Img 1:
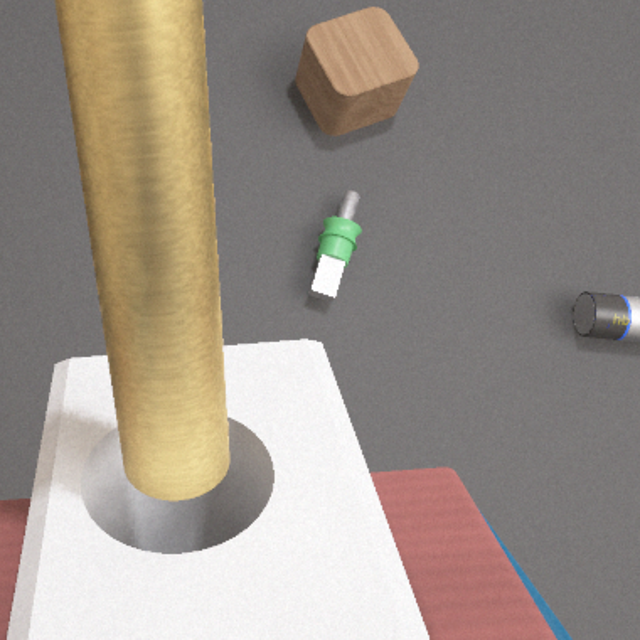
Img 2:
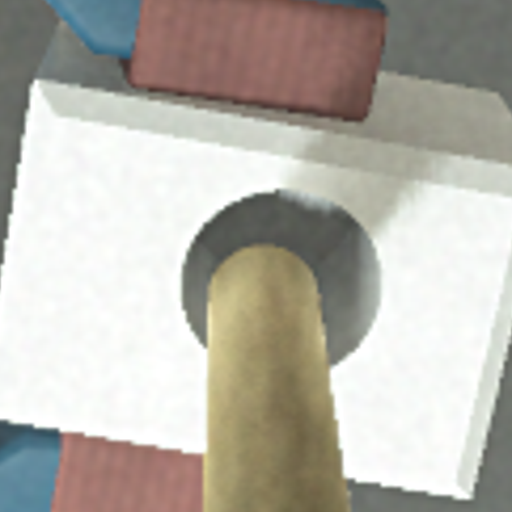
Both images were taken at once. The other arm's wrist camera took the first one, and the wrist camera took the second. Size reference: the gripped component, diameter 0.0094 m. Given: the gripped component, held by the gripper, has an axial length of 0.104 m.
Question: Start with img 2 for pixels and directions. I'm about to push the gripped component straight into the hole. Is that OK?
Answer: Yes. It's lined up and straight, so slide it straight in.
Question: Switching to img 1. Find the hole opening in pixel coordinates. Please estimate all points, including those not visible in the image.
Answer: [176, 472]
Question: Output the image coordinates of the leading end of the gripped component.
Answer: [176, 459]
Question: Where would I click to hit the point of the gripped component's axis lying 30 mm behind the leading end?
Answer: [143, 138]
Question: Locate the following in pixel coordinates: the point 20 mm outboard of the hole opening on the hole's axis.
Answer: [157, 287]
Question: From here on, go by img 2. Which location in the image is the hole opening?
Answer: [281, 286]
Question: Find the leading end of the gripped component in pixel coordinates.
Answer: [263, 297]
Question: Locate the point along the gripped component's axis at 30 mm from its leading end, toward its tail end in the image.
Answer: [271, 433]
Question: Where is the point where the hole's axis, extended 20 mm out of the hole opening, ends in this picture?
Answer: [289, 368]
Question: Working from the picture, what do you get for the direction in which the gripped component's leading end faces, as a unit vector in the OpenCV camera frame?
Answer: [-0.01, -0.26, 0.96]
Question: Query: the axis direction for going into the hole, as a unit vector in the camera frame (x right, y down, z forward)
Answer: [-0.01, -0.26, 0.96]
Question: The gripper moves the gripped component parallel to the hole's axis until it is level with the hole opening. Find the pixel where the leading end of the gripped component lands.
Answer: [262, 285]
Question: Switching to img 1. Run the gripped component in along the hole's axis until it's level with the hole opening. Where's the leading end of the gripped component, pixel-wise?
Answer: [179, 486]
